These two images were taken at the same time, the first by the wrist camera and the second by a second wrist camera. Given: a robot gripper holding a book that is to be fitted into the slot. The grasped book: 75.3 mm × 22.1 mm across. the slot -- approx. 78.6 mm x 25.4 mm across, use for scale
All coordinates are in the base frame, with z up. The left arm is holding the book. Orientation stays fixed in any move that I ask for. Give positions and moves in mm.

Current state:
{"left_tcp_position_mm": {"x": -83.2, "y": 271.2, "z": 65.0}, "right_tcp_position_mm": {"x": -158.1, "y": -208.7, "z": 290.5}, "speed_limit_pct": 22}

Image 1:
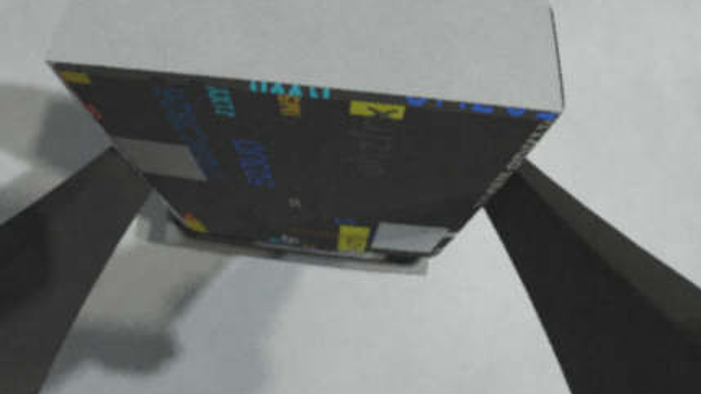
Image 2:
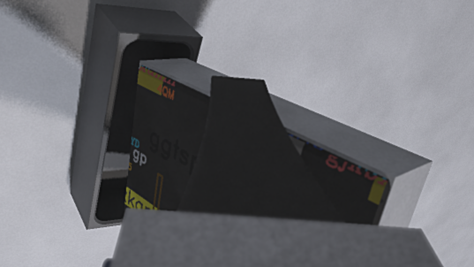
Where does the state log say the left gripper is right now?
{"x": -83.2, "y": 271.2, "z": 65.0}

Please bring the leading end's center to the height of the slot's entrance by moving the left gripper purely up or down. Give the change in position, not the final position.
{"x": 0.0, "y": 0.0, "z": -9.0}

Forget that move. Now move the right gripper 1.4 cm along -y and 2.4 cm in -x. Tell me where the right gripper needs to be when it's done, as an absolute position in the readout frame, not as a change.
{"x": -182.1, "y": -222.7, "z": 290.5}
